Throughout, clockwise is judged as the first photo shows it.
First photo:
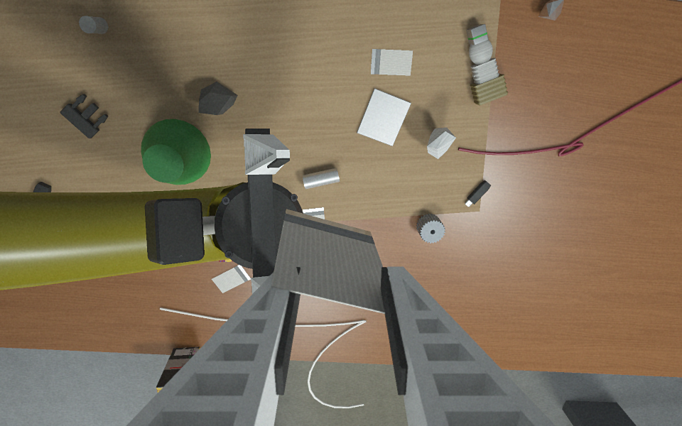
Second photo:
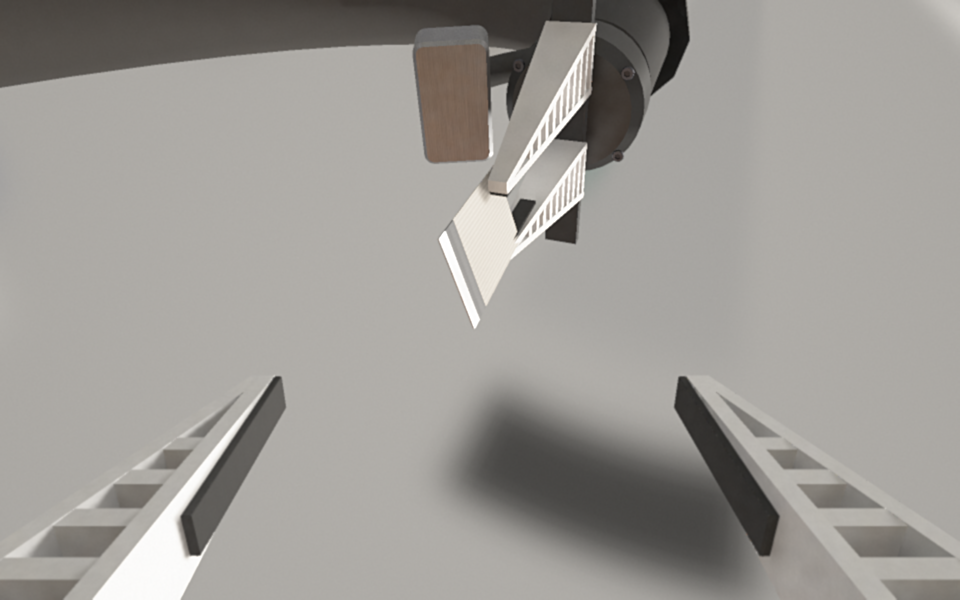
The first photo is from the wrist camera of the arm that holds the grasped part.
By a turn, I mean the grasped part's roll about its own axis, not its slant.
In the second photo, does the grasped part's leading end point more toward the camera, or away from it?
toward
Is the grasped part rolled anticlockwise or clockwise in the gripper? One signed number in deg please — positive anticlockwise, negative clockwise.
-17
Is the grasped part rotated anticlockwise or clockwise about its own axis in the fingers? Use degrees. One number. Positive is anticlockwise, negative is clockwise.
-17
